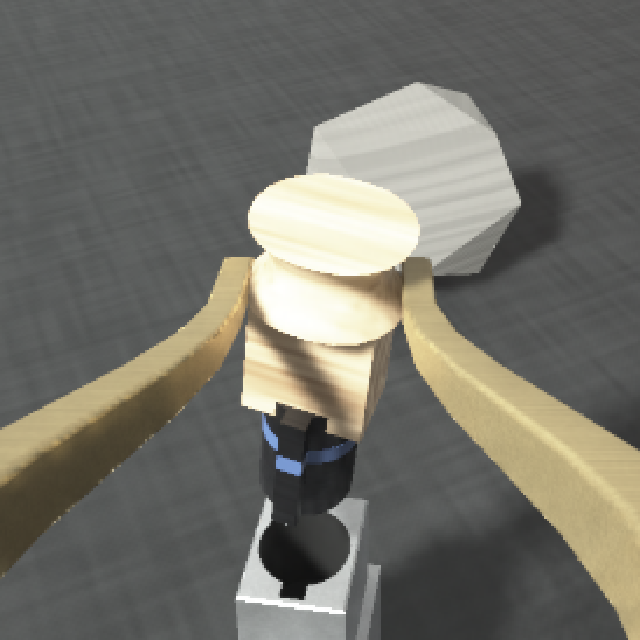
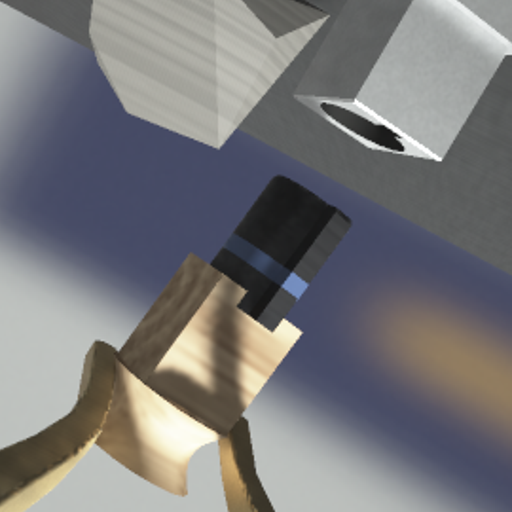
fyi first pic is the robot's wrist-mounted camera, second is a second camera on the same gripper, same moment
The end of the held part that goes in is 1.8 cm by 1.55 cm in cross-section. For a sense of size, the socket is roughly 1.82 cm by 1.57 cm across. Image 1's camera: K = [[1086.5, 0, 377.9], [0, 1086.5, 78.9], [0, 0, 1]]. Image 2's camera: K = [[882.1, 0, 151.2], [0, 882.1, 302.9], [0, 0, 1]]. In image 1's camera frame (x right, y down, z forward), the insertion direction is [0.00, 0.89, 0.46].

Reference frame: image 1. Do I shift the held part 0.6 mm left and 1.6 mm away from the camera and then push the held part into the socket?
No. That move goes the wrong way. Swing the held part's rear end 6° left, pivoting on its tip. Roll it 9° counterclockwise, as seen from its rear end. Shift the held part 0.6 mm left and 1.6 mm toward the camera. Then guide it straight in.
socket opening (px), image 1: (304, 545)
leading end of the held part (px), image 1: (305, 478)
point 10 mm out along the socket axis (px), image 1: (303, 504)
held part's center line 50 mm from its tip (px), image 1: (332, 236)
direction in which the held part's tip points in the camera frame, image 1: [-0.11, 0.87, 0.48]
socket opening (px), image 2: (362, 127)
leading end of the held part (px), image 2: (312, 200)
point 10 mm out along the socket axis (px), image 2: (330, 180)
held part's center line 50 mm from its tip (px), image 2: (139, 438)
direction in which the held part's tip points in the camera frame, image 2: [0.58, -0.81, -0.06]
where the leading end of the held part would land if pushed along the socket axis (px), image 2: (356, 126)
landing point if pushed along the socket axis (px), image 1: (307, 537)
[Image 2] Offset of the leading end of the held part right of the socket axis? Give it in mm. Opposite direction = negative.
-0.9
